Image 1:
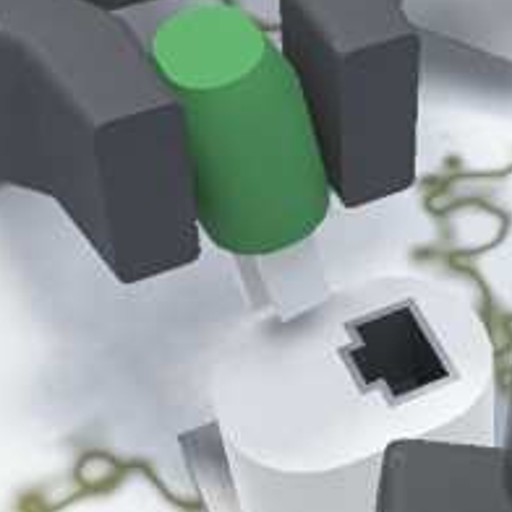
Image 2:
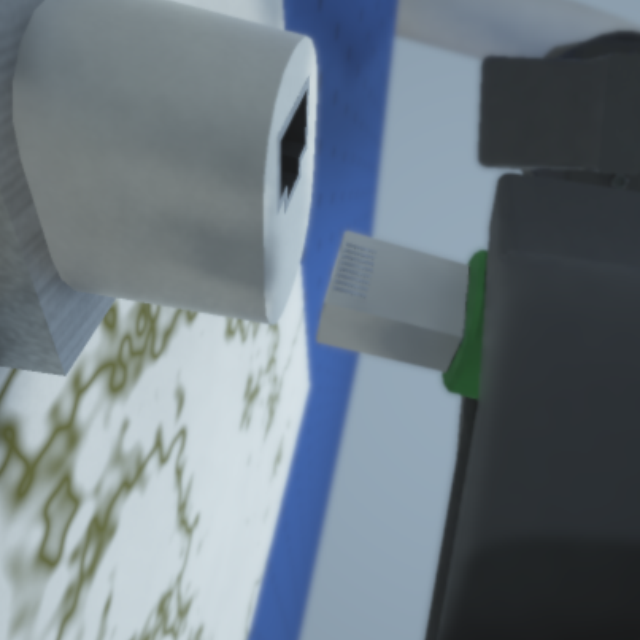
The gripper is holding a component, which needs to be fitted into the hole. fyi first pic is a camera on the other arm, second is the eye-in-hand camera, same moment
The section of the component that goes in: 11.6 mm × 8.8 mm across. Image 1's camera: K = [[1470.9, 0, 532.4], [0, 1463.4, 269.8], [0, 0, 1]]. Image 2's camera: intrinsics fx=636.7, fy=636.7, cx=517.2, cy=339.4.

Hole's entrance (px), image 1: (401, 351)
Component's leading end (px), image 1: (287, 279)
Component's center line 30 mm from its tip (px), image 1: (228, 106)
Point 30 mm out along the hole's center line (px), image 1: (385, 180)
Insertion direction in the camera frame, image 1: [-0.01, 0.65, 0.76]
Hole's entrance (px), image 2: (293, 142)
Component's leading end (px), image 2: (330, 284)
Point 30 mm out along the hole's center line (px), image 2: (550, 201)
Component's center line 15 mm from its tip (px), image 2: (459, 318)
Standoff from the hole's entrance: 7 mm
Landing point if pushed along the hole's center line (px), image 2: (267, 272)
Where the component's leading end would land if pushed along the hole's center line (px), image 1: (293, 314)
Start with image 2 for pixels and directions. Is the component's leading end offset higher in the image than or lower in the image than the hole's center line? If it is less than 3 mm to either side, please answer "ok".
Lower
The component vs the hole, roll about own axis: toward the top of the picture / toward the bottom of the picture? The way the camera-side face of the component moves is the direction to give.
Down
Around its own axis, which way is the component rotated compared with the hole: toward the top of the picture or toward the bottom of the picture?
Down
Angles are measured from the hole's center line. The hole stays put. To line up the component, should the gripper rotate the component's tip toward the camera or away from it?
Rotate the tip 3° away from the camera.
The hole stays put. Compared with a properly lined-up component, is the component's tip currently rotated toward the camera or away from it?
The tip is rotated 3° toward the camera.
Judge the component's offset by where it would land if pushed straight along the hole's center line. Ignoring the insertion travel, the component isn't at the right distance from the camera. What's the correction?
Move it farther from the camera.
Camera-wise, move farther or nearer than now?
Farther
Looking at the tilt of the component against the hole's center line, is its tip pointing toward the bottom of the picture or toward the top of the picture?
Up
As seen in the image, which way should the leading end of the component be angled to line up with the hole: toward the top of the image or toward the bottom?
bottom
